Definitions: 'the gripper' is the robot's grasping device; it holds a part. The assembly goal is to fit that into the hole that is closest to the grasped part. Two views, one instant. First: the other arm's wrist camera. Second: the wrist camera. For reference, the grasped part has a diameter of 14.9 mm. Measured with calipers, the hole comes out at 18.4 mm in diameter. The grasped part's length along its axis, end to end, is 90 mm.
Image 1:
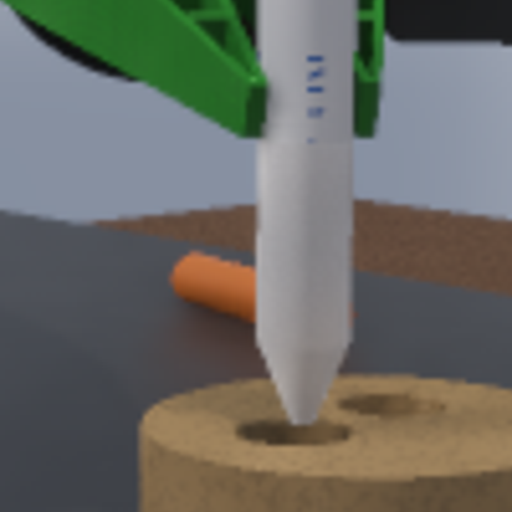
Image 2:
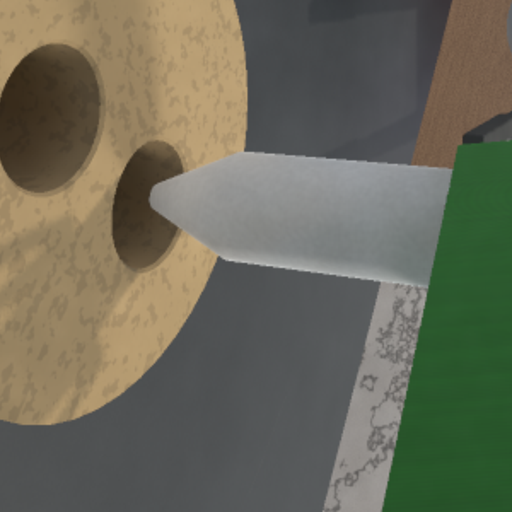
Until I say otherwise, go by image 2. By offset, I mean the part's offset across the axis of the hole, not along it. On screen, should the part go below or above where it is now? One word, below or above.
below
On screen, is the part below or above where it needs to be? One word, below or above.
above
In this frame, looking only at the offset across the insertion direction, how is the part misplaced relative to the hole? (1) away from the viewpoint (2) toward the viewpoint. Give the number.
2
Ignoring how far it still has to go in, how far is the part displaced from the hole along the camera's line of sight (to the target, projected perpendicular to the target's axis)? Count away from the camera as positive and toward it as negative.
-1 mm
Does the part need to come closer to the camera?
No.
